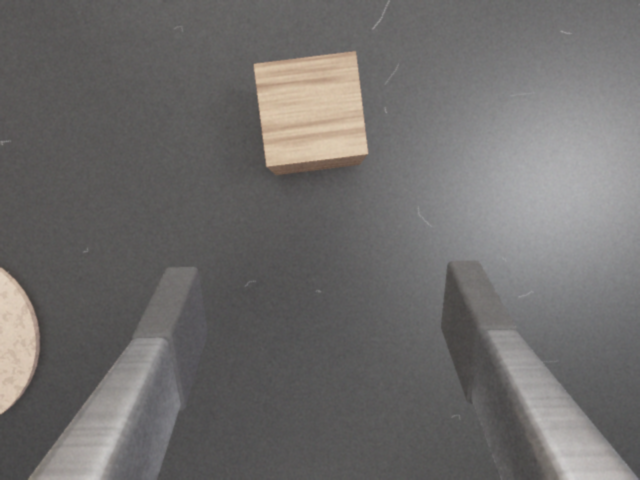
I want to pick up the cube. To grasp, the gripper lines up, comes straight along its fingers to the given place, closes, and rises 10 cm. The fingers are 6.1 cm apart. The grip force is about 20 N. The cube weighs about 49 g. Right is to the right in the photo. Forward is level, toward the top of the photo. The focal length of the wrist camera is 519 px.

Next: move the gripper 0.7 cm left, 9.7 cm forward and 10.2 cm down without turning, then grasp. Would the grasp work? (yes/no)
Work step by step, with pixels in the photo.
Open fingertips: (239, 48) and (376, 45)
Their height above the table: 3.1 cm
Way in: clear.
The fingers overlap it by 1.7 cm from their tips.
Width at the pads: 4.3 cm
Once gripped, the pads press on it head-on.
Weight: about 49 g
Center of mass: (311, 119)
The pads can hold that.
Answer: yes
